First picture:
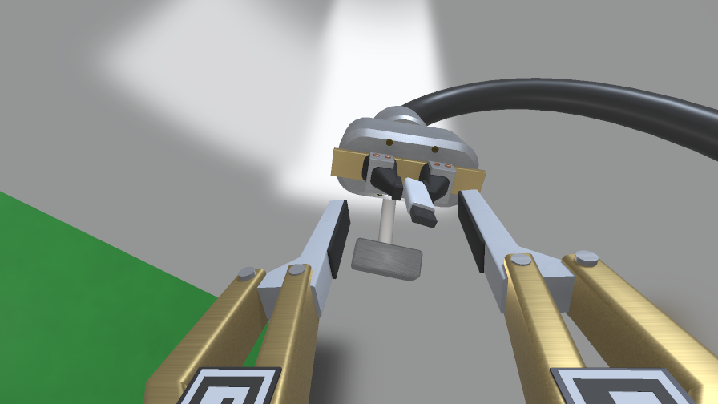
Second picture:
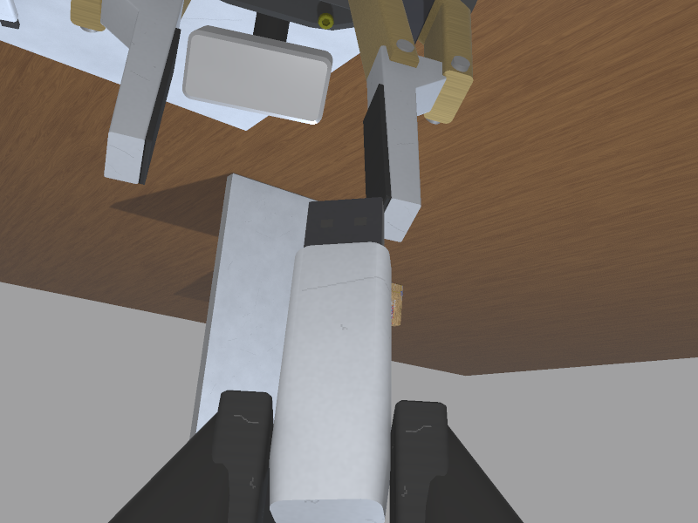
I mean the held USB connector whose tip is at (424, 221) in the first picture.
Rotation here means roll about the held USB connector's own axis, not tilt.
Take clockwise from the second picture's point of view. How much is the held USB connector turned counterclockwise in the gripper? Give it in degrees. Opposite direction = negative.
10
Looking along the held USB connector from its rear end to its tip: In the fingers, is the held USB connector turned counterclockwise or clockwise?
counterclockwise
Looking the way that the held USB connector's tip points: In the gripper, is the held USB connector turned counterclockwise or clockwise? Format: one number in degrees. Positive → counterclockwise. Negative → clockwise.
10
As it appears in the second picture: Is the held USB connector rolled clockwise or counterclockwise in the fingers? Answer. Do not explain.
counterclockwise
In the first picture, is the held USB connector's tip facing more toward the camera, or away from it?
toward
